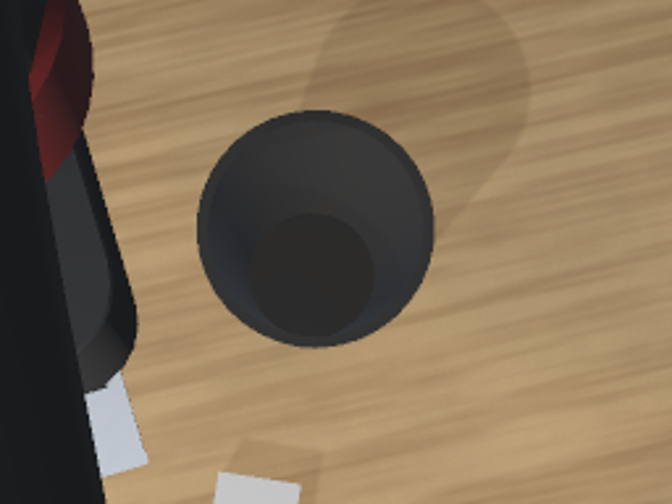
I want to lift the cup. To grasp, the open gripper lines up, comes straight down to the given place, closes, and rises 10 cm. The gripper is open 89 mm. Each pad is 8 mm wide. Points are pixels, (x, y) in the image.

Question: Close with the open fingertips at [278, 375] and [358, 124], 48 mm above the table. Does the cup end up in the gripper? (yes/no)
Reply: yes
